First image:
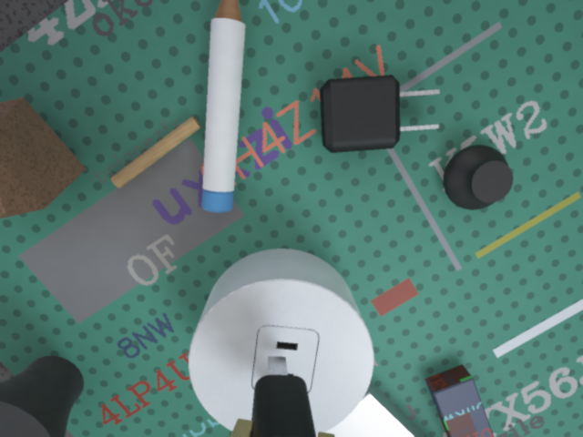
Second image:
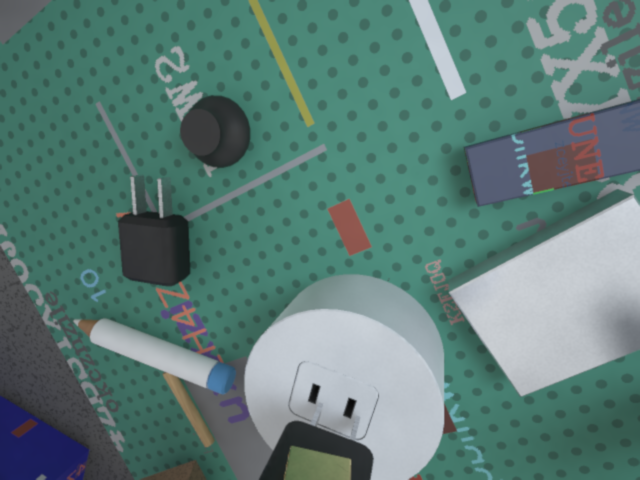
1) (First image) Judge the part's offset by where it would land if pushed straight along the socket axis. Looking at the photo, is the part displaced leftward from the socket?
Yes

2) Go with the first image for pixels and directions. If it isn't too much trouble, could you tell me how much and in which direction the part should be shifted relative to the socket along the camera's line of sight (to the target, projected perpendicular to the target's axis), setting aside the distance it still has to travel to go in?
3.1 mm toward the camera

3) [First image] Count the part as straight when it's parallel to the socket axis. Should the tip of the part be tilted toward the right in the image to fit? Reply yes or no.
yes

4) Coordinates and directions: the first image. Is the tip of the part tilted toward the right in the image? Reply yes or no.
no

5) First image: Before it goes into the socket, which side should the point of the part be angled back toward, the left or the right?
It should be angled back toward the right.

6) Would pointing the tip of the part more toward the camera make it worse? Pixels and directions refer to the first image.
Yes

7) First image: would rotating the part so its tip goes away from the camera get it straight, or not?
yes
